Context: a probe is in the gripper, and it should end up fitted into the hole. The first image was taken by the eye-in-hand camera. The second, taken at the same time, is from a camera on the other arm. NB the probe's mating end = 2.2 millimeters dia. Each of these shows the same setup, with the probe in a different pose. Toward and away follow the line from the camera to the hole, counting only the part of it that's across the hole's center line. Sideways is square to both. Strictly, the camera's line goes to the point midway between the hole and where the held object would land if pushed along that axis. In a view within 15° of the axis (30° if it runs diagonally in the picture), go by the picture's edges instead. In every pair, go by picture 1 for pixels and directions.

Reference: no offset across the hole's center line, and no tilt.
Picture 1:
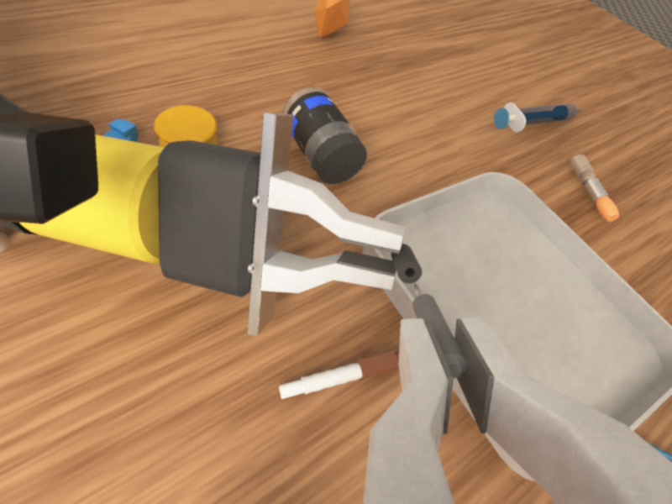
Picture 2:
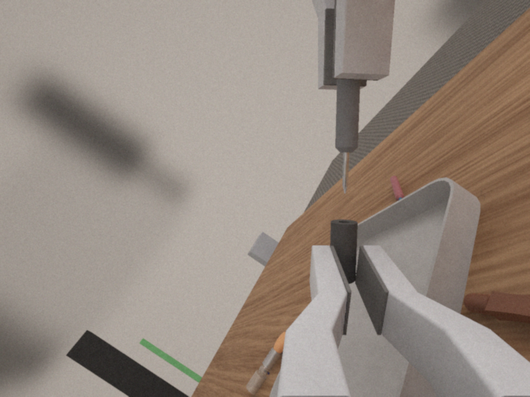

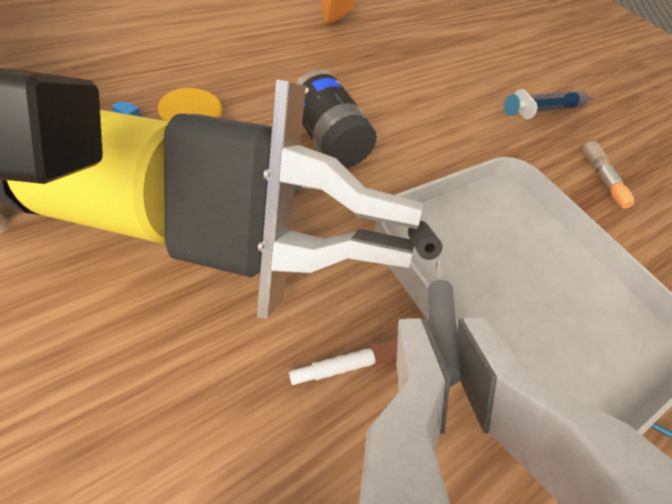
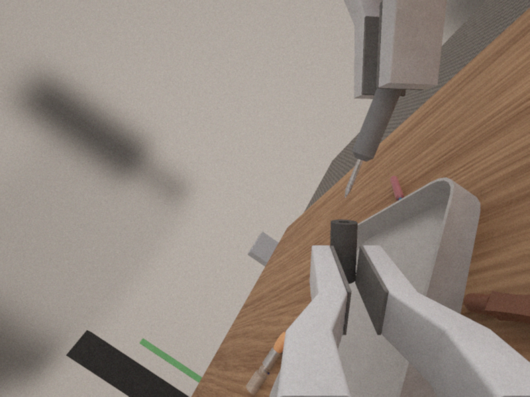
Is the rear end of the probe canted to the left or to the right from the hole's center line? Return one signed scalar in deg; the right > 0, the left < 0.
-10
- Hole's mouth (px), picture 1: (429, 248)
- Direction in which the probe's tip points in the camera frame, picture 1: [0.16, -0.60, 0.78]

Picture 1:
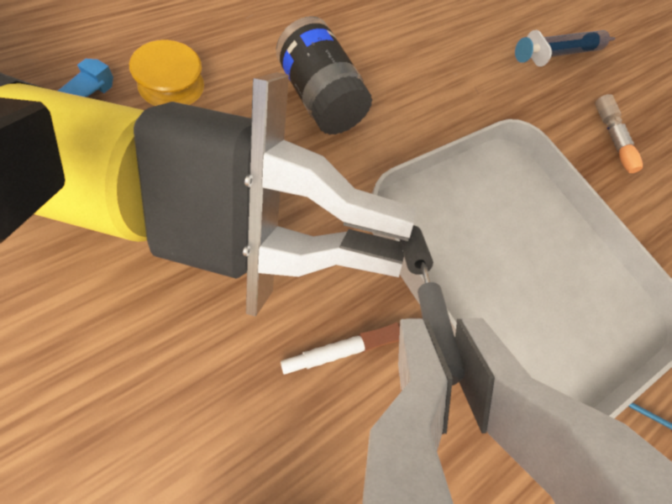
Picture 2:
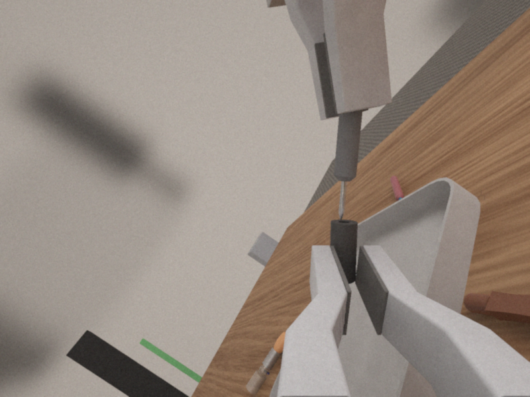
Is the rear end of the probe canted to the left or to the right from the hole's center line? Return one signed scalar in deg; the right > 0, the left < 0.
-3
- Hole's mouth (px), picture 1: (420, 264)
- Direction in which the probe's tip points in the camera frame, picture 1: [0.04, -0.56, 0.83]

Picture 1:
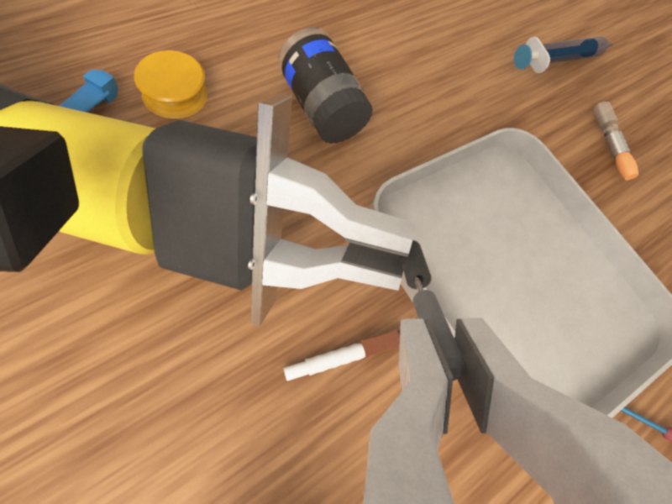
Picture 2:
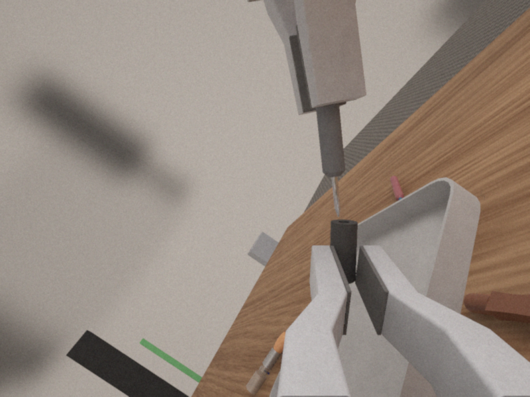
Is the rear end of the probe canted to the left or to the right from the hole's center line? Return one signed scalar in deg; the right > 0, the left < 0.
+2
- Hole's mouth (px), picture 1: (418, 279)
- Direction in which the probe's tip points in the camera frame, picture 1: [0.00, -0.42, 0.91]
